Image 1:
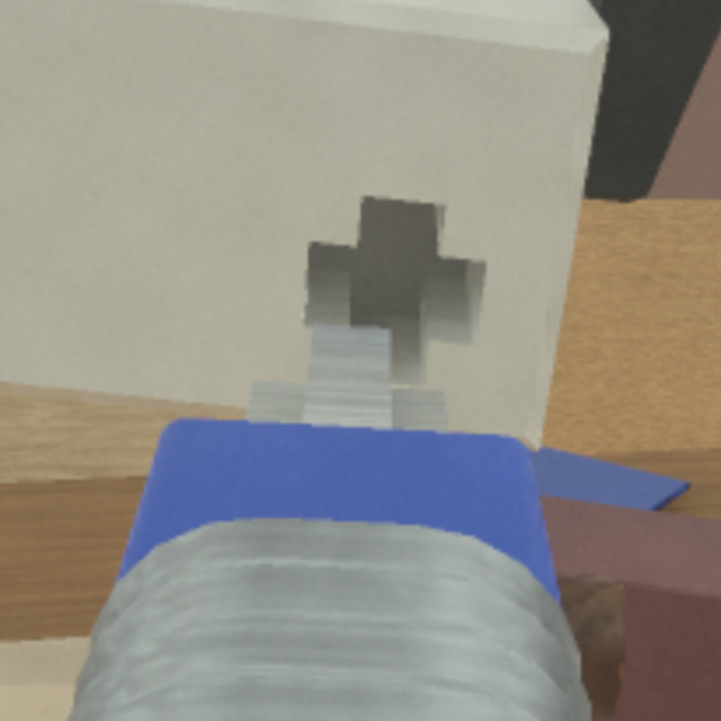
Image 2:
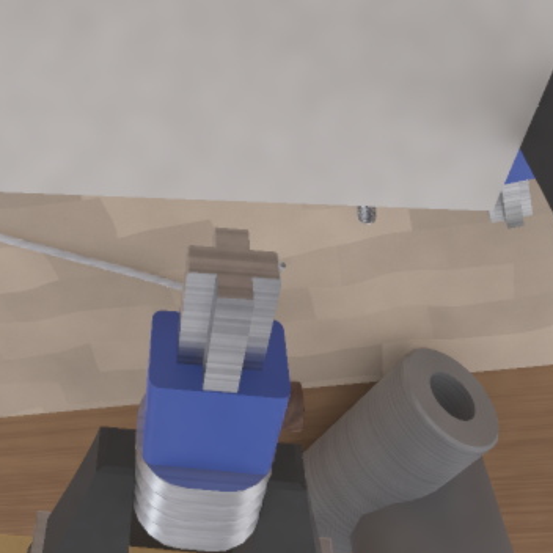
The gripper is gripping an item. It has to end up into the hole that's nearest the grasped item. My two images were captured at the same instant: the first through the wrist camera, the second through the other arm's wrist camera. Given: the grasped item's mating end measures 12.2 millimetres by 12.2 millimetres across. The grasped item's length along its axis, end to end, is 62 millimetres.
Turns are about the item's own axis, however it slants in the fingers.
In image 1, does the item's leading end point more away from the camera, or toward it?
away
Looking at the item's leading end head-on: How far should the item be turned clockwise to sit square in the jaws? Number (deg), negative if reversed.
0
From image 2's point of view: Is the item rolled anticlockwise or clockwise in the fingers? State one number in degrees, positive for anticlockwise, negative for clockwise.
0
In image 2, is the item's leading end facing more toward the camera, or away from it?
toward
